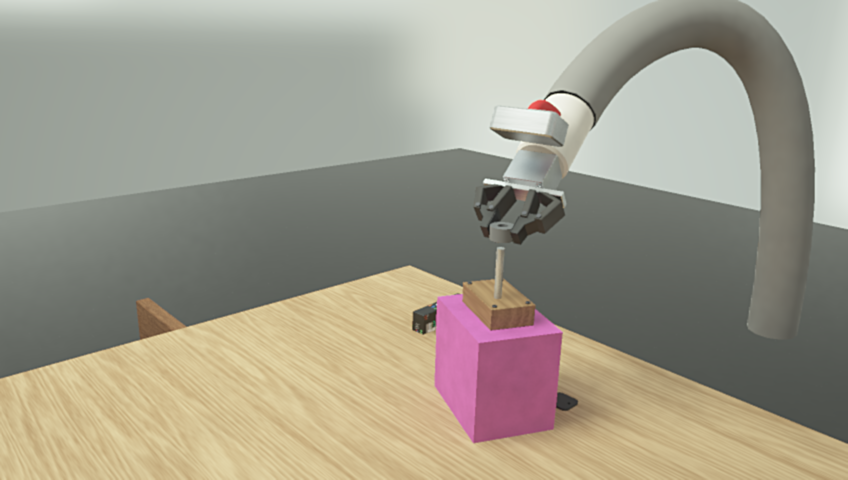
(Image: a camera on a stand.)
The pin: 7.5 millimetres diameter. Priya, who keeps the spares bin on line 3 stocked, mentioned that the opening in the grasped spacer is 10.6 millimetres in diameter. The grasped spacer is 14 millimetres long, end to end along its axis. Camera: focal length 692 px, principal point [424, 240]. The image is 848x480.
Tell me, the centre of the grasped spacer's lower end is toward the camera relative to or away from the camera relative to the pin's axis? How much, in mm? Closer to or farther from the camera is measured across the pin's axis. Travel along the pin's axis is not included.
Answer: Can't tell exactly from this view: somewhere between 4.0 mm toward and 9.0 mm away. A closer look or another angle would help.
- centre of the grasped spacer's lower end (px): [502, 239]
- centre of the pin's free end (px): [500, 248]
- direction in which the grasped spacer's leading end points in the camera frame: [0.00, 0.95, 0.31]
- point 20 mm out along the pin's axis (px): [502, 228]
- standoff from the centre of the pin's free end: 9.0 mm
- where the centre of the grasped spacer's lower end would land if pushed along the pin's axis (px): [501, 248]
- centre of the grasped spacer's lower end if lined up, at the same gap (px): [501, 239]
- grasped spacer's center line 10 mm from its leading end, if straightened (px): [502, 229]
